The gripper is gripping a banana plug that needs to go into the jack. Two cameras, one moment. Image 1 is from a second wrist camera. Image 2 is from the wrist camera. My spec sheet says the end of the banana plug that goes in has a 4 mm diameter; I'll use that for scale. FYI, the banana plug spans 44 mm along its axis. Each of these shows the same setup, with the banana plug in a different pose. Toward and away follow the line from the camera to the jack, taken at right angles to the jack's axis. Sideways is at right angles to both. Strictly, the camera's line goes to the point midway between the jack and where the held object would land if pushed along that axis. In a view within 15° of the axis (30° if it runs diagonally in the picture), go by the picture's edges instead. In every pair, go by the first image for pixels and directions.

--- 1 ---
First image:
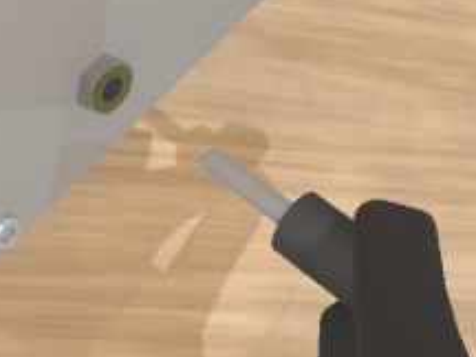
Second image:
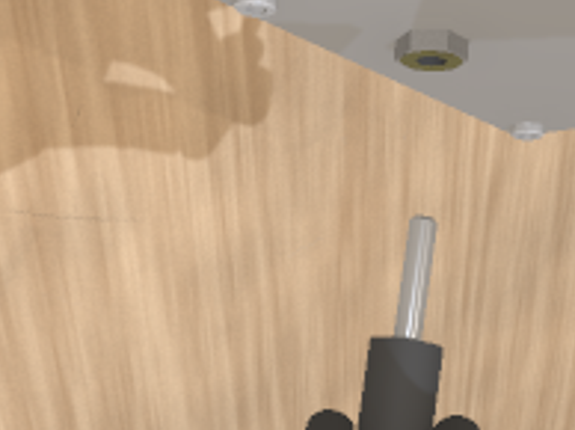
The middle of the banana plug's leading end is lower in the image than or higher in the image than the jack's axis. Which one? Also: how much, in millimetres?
1 mm lower

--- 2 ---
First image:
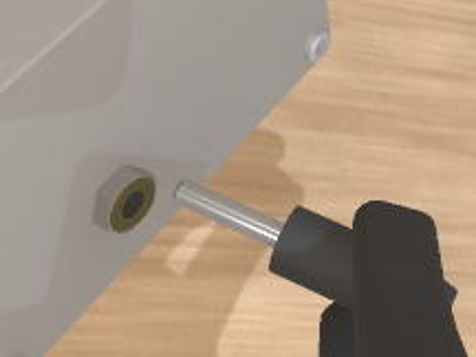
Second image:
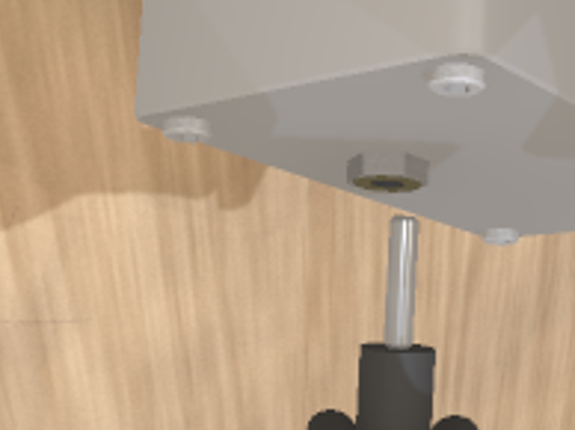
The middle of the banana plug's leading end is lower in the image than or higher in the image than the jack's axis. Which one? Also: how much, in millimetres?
5 mm higher

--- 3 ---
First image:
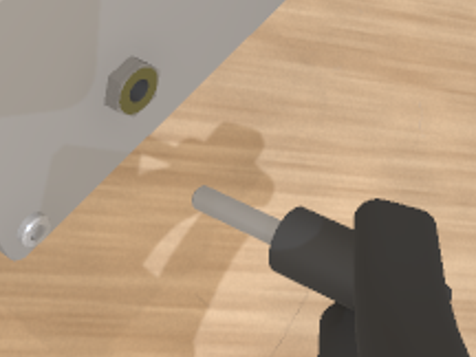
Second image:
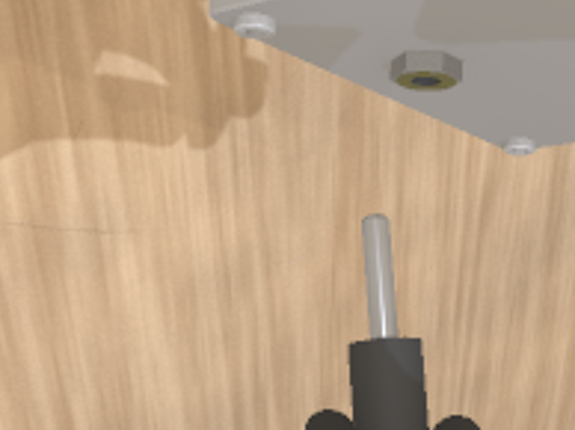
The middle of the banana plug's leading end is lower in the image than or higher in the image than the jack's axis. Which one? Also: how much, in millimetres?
10 mm lower

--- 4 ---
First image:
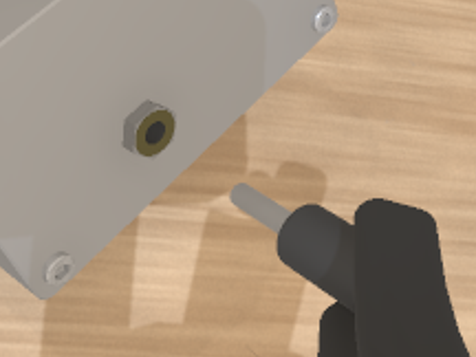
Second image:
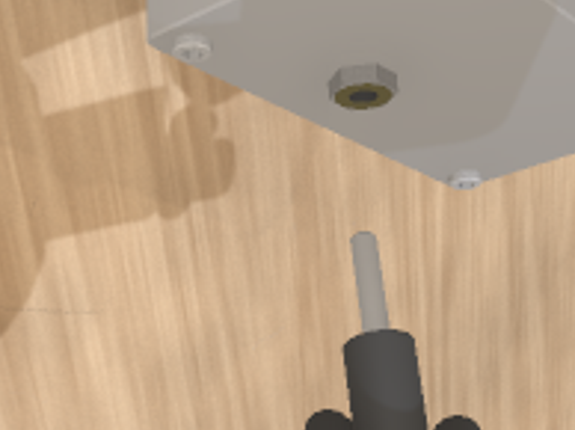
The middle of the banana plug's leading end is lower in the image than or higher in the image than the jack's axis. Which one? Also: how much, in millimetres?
2 mm lower
